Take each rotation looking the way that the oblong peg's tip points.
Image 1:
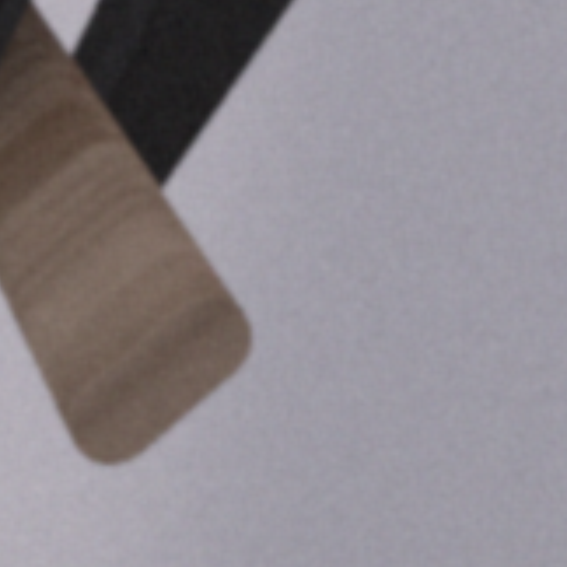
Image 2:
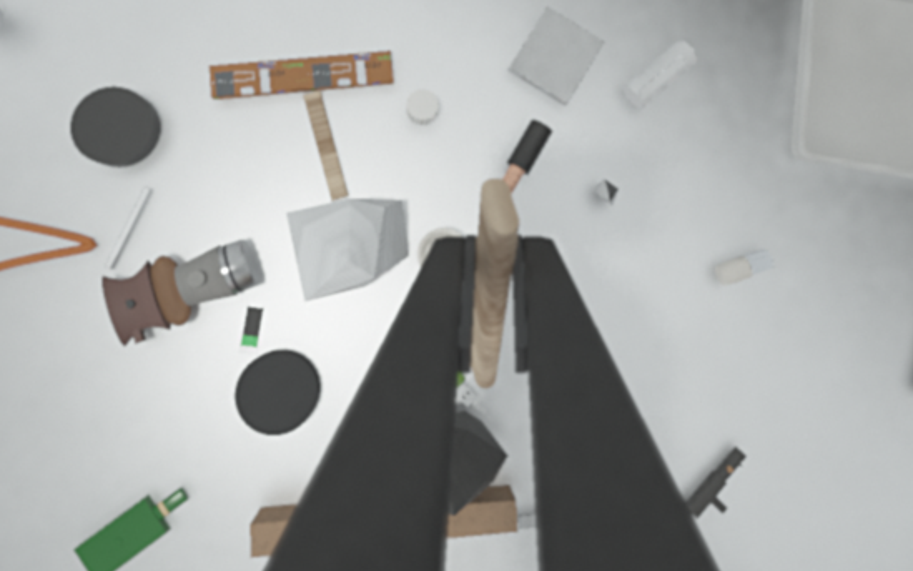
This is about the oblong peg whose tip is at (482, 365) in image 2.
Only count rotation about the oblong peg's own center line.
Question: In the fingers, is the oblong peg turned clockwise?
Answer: No
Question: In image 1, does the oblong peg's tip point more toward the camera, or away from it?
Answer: Toward
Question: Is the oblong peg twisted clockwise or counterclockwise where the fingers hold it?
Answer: Counterclockwise
